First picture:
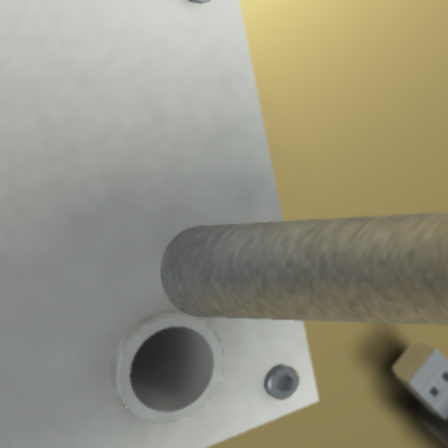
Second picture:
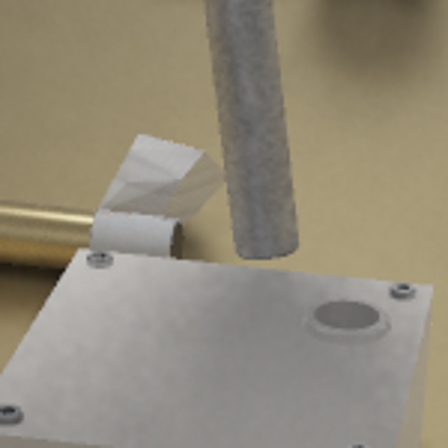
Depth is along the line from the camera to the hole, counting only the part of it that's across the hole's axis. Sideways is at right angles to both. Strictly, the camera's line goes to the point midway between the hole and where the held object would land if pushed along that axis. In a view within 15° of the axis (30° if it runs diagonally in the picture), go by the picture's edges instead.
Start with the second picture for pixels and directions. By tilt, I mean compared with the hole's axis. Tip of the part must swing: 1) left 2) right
1

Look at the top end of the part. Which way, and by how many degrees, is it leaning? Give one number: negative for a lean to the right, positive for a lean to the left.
+9°

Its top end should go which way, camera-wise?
Toward the camera.

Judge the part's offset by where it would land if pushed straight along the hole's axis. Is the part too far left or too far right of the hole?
left

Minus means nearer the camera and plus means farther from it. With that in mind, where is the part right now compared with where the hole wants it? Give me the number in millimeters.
+5.4 mm
